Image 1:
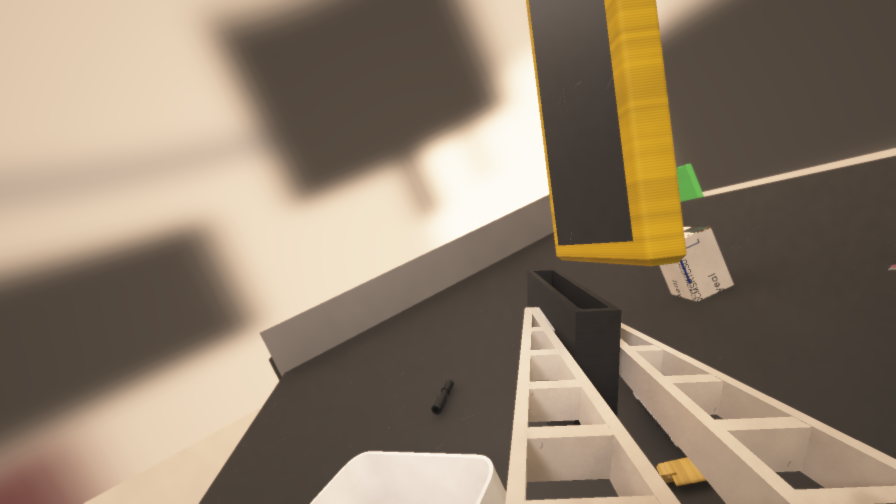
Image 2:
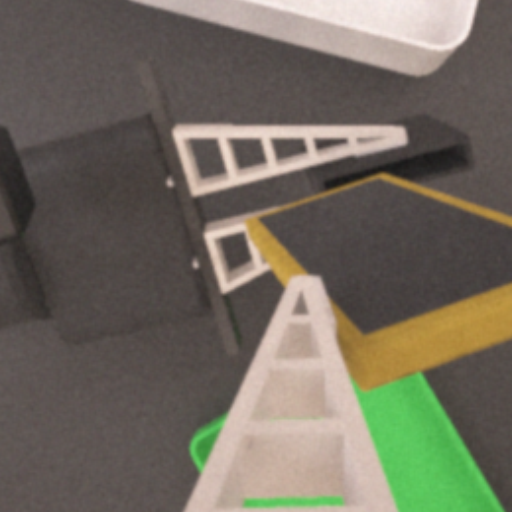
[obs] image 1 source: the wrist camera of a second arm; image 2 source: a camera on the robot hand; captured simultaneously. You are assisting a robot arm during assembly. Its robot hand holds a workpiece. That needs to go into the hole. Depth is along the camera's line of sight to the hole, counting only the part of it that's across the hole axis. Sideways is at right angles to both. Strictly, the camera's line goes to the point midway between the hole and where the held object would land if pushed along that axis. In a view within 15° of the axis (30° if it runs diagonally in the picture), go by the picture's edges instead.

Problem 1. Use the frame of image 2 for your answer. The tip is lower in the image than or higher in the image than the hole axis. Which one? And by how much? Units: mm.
lower, 8.0 mm
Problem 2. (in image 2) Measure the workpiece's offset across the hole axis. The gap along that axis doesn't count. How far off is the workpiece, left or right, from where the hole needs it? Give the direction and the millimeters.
30.2 mm left
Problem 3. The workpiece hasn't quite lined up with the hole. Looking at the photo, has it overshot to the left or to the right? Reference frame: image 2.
It has overshot to the left.
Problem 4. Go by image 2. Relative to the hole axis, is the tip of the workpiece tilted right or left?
left
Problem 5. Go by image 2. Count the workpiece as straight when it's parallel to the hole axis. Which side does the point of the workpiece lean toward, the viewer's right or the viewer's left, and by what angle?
The viewer's left, 7.1°
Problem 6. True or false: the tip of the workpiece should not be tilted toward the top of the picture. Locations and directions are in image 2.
False
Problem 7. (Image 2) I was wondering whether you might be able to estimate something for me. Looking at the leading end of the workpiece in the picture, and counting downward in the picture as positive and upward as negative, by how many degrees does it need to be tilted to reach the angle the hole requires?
-6.7°
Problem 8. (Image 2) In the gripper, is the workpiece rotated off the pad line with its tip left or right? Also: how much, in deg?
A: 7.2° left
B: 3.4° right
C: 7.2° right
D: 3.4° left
A
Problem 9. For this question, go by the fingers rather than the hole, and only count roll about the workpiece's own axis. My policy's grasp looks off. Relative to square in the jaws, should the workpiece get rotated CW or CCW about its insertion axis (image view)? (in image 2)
CW
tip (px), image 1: (603, 261)
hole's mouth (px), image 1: (563, 285)
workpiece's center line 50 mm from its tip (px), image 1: (580, 71)
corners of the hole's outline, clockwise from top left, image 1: (533, 270), (552, 270), (610, 307), (580, 309)
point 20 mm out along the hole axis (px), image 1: (564, 230)
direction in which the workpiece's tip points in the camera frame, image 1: [0.12, 0.99, 0.00]
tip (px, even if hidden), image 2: (317, 206)
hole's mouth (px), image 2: (395, 172)
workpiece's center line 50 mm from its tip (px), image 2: (366, 238)
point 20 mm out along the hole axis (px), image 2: (411, 187)
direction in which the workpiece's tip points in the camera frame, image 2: [-0.14, -0.13, 0.98]
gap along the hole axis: 14.6 mm
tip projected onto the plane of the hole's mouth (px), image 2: (311, 194)
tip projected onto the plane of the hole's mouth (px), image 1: (602, 314)
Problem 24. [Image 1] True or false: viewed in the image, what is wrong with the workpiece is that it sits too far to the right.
True
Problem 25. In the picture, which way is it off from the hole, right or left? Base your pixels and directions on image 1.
right
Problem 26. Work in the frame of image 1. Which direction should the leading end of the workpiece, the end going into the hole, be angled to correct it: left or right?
left
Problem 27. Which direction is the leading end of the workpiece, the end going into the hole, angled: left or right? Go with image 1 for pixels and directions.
right
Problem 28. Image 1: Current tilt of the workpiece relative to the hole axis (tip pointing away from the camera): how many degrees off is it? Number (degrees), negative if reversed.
-6.4
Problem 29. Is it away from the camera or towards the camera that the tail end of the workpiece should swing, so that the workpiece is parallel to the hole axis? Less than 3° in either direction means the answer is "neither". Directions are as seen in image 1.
towards
